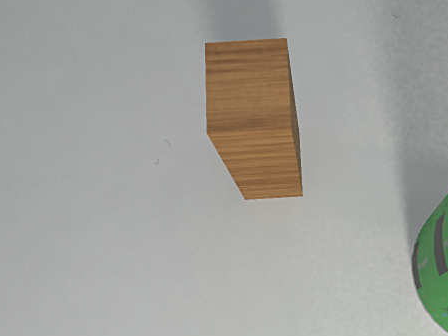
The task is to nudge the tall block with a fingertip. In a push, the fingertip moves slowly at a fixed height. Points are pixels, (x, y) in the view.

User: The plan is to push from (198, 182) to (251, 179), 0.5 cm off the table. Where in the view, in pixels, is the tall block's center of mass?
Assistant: (262, 132)

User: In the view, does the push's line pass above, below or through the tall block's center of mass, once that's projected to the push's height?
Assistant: Below it

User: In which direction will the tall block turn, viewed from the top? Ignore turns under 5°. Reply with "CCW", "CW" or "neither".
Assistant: CCW
